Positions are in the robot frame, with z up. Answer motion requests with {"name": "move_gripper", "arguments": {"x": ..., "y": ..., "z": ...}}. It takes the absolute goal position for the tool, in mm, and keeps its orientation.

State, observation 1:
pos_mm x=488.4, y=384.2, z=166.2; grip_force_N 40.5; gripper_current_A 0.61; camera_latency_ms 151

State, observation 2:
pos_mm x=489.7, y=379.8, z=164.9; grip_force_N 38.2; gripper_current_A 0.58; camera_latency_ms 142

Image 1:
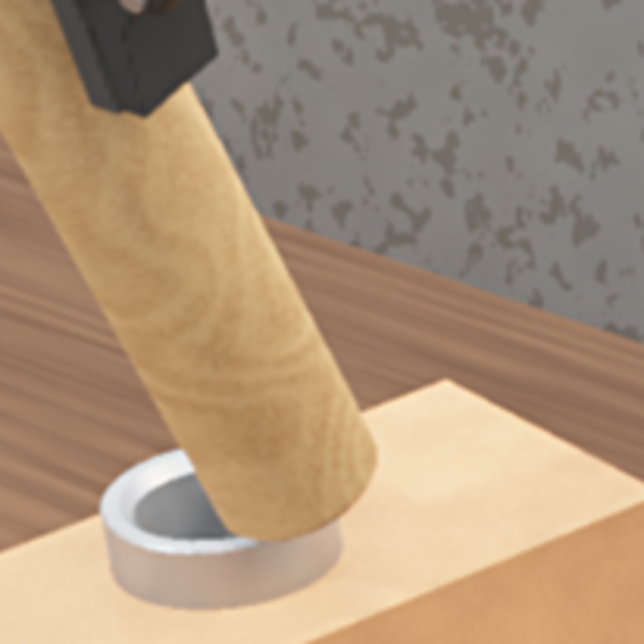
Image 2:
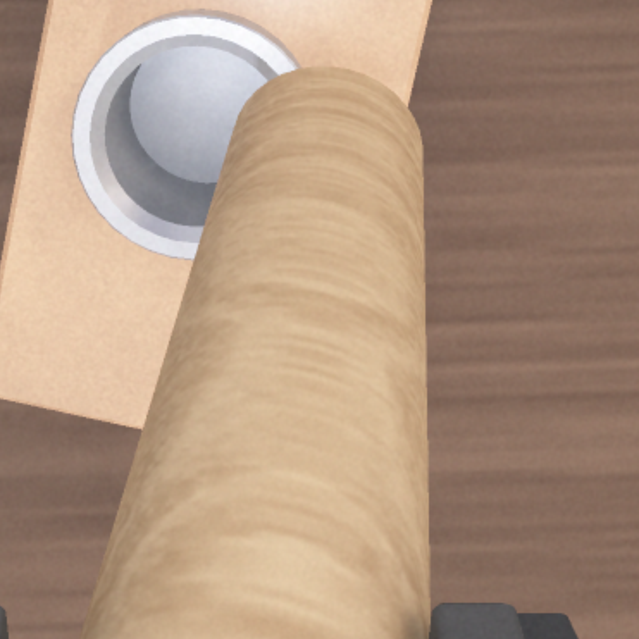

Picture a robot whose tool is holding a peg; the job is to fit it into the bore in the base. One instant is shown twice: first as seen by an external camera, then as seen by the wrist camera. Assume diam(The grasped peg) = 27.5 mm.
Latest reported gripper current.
0.58 A

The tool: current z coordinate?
164.9

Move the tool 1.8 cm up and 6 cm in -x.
{"name": "move_gripper", "arguments": {"x": 429.7, "y": 379.8, "z": 182.9}}

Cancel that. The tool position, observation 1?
x=488.4, y=384.2, z=166.2
